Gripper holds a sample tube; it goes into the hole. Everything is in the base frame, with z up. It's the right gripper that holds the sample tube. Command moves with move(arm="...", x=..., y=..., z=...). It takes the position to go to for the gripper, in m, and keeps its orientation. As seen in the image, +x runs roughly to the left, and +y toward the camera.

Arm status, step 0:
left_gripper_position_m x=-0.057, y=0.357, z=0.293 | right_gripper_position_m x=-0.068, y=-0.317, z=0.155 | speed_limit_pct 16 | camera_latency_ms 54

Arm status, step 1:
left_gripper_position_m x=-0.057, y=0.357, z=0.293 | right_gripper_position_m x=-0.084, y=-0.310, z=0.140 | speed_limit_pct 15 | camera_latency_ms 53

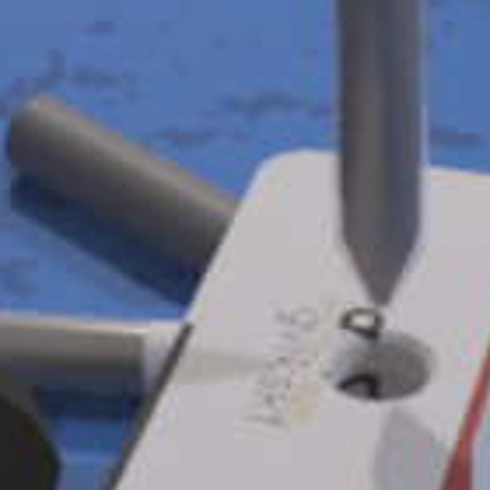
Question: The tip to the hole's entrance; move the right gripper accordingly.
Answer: move(arm="right", x=-0.084, y=-0.310, z=0.133)
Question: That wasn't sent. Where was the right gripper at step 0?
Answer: x=-0.068, y=-0.317, z=0.155
